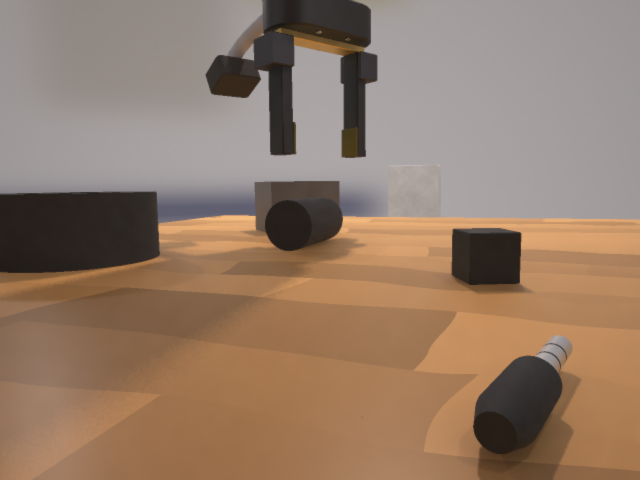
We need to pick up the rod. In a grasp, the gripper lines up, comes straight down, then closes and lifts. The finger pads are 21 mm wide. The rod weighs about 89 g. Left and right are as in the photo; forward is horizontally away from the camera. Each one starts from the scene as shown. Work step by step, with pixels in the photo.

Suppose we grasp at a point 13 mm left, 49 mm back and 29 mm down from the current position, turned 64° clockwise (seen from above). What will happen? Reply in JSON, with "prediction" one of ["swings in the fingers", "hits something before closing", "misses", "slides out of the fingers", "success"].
Open fingertips: (268, 187) and (344, 186)
Their height above the table: 50 mm
Way in: clear.
Between the pads: nothing. They close 10 mm short of it.
Answer: {"prediction": "misses"}

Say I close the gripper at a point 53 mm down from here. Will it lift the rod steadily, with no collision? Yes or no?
Open fingertips: (290, 214) and (349, 210)
Their height above the table: 25 mm
Way in: a finger hits the rod at (296, 206).
Answer: No

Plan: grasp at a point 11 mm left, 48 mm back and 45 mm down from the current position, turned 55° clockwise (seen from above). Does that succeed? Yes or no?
Open fingertips: (269, 206) and (349, 206)
Their height above the table: 33 mm
Way in: clear.
The fingers overlap it by 7 mm from their tips.
They meet a corner or a slope.
That's too steep for friction to hold.
Answer: No

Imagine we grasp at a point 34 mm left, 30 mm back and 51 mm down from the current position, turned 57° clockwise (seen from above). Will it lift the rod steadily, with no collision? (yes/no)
Open fingertips: (246, 211) and (322, 212)
Their height above the table: 28 mm
Way in: a finger hits the rod at (325, 201).
Answer: no

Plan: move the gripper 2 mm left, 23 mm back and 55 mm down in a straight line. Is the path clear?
Path of the gripper's tip: (320, 156) to (319, 215)
Height above the table: 78 mm to 24 mm
After 45 mm, a finger hits the rod at (294, 201).
Answer: No
